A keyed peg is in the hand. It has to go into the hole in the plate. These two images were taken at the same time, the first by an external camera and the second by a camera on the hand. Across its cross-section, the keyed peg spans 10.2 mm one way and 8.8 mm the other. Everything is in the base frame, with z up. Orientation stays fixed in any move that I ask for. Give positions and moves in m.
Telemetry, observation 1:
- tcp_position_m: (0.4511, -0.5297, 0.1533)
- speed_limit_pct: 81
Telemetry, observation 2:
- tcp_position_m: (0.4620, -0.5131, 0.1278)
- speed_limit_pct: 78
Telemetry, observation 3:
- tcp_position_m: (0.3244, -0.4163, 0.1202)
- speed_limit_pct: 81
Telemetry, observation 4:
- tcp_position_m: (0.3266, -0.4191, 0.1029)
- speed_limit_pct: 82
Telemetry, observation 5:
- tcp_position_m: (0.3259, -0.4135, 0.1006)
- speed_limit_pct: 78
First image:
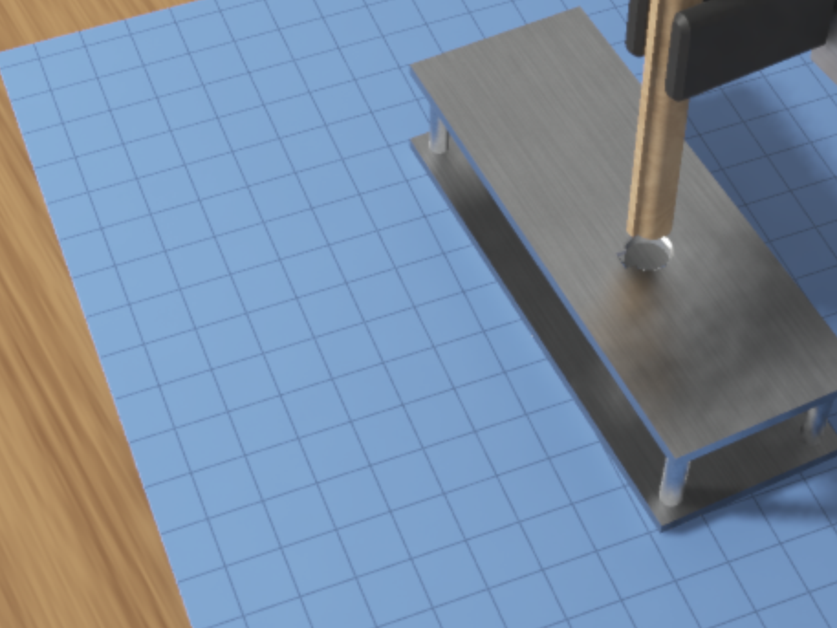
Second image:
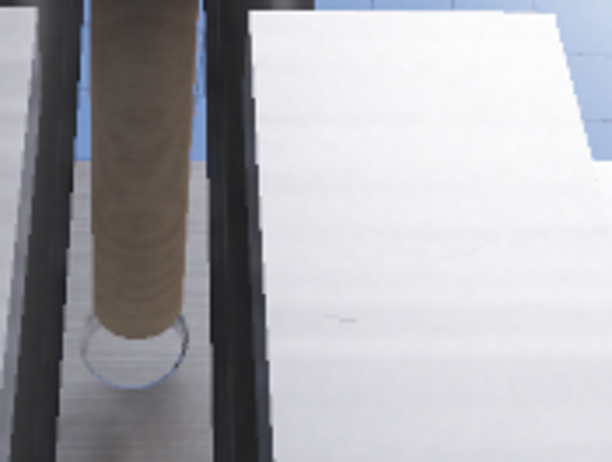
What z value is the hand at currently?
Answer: 0.1006 m
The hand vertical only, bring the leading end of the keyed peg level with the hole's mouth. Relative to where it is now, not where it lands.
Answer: (0.0000, 0.0000, -0.0078)
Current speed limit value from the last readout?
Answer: 78%
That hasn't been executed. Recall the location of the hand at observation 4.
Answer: (0.3266, -0.4191, 0.1029)
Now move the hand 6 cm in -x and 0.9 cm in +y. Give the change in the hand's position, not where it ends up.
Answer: (-0.0600, 0.0090, 0.0000)
